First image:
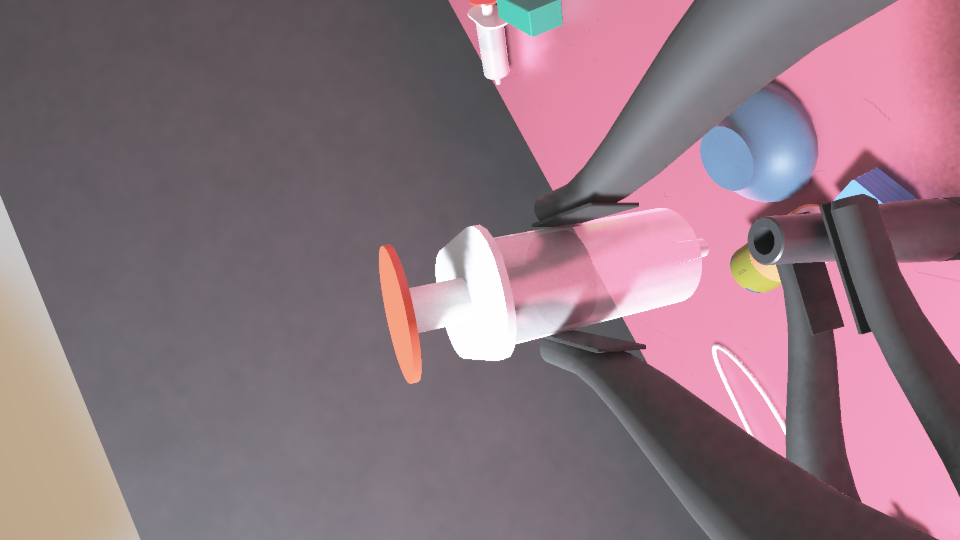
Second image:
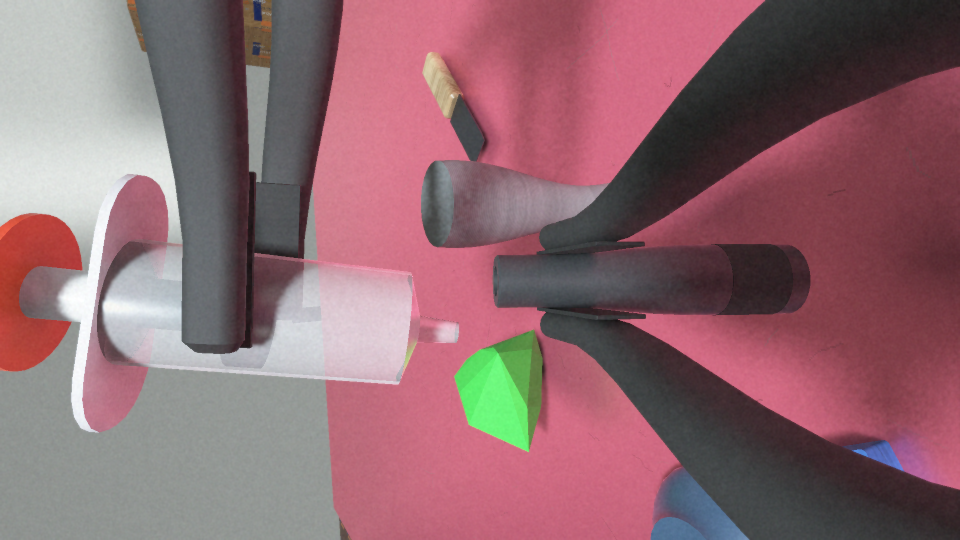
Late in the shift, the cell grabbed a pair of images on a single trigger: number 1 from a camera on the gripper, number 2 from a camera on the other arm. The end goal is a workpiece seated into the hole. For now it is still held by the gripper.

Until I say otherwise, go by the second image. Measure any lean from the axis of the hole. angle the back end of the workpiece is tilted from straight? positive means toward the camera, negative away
+8°
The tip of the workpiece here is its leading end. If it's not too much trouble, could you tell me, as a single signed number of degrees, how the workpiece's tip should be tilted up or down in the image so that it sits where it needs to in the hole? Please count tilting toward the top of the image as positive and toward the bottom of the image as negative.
+7°
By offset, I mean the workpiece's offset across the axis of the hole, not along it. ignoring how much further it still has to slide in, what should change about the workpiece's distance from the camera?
make it closer
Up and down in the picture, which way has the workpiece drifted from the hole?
Down
